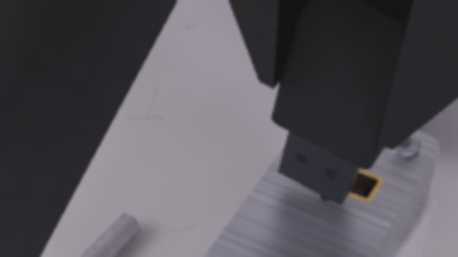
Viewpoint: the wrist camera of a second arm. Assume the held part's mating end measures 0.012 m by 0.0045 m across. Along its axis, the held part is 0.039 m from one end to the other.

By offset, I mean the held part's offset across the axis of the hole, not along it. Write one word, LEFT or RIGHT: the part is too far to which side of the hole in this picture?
LEFT
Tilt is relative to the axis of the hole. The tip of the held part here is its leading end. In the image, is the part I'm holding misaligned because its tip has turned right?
No
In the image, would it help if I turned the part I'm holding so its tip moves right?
Yes
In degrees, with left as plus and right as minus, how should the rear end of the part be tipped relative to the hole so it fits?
+8°
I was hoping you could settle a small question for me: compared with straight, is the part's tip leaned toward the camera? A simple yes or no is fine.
No
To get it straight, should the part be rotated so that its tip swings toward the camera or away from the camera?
Toward the camera
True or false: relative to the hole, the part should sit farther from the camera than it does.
True
